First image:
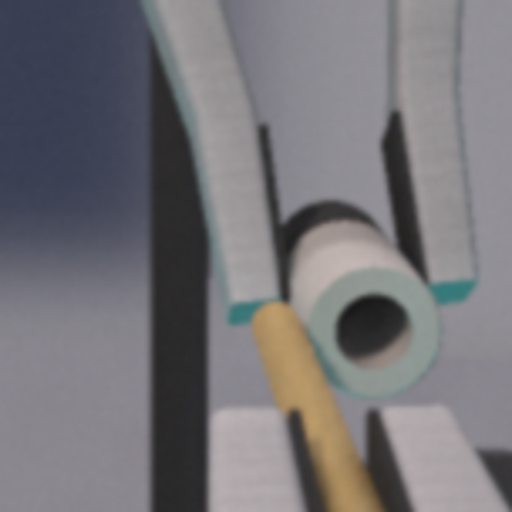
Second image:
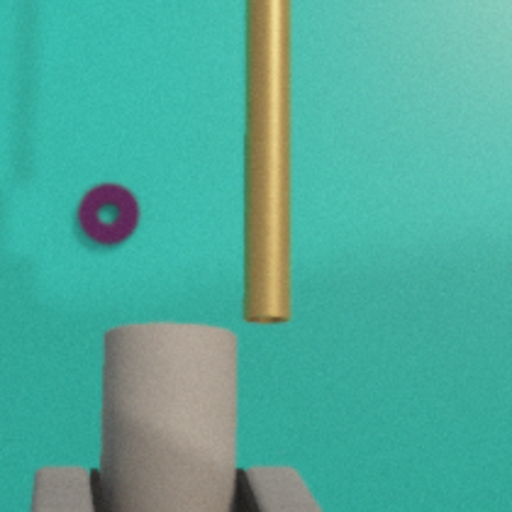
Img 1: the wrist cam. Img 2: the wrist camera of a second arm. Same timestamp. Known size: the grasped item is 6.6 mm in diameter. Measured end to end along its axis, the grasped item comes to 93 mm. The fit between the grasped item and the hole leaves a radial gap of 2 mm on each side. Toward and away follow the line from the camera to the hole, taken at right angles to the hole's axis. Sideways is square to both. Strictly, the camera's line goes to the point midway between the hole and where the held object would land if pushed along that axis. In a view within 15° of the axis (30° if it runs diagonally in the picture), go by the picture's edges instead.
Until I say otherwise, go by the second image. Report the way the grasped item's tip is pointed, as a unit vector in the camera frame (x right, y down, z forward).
[-0.04, 0.98, -0.18]

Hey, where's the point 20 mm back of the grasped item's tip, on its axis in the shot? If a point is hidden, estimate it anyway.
[267, 181]

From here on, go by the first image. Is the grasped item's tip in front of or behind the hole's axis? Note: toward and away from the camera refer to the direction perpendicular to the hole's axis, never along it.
in front

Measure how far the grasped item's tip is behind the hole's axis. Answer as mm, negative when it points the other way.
-7

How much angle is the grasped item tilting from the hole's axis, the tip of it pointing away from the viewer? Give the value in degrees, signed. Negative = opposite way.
0.0

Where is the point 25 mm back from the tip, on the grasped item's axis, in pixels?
[295, 376]

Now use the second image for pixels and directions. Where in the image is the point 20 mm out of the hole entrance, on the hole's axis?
[172, 196]

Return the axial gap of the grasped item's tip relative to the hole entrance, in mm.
2

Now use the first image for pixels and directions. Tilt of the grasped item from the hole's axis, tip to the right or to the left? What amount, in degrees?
0.0°

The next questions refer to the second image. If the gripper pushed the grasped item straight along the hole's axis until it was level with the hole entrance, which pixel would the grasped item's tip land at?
[266, 334]

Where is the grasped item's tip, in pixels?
[266, 319]

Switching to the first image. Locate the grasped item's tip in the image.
[276, 326]

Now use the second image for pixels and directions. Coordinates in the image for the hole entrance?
[169, 333]

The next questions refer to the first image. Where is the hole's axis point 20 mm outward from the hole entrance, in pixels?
[397, 371]

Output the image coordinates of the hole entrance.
[373, 331]

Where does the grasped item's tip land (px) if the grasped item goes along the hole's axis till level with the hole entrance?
[274, 322]

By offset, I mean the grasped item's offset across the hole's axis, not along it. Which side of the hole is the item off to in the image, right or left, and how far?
Left, 11 mm

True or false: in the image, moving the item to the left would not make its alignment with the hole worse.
False
